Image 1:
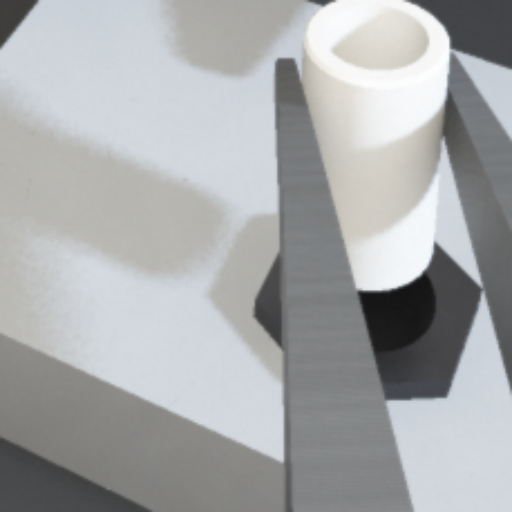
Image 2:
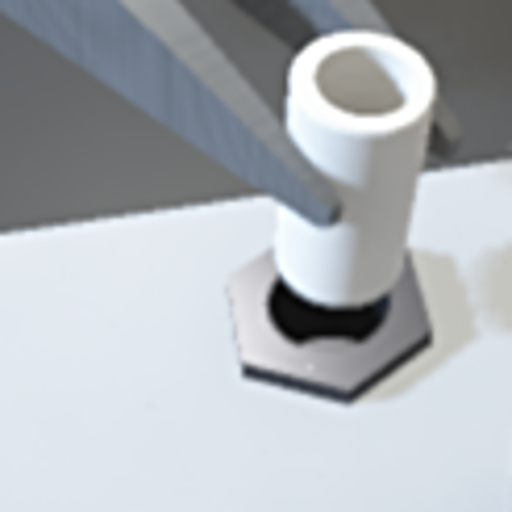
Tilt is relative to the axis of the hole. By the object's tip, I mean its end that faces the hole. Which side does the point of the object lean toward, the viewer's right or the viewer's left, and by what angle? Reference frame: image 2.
The viewer's left, 5.7°
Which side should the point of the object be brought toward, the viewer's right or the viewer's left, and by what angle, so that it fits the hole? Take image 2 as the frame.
The viewer's right, 5.7°
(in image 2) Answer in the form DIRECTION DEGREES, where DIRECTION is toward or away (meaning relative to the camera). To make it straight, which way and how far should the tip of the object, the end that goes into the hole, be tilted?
toward 3.1
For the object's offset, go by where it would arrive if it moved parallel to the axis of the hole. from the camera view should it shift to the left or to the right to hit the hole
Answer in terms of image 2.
to the left
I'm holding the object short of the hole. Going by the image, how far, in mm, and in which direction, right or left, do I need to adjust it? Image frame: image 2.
1.7 mm, left
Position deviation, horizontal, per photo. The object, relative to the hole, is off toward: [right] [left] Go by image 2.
Right
